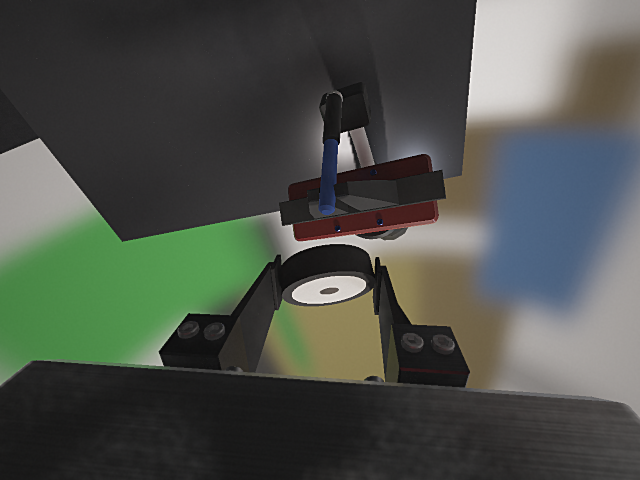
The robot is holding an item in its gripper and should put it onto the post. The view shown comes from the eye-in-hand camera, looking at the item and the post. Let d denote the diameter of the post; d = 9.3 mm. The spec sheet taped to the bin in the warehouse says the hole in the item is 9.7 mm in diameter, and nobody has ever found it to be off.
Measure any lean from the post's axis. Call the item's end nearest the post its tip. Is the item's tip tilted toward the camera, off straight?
No.
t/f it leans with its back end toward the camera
true
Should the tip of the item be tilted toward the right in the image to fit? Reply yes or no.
yes
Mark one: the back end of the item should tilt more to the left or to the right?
left
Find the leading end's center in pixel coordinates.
(325, 265)
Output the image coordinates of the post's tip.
(326, 212)
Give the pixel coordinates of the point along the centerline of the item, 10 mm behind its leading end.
(328, 283)
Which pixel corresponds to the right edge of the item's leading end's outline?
(368, 260)
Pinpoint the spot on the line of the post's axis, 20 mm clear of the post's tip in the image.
(324, 244)
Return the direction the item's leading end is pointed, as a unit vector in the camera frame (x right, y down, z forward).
[-0.14, -0.86, 0.49]
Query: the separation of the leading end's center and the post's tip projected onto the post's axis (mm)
31.6 mm
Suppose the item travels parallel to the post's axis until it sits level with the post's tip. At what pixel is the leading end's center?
(328, 213)
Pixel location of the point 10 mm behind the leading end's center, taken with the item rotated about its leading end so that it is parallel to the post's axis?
(323, 284)
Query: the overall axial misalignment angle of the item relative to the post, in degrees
12 degrees
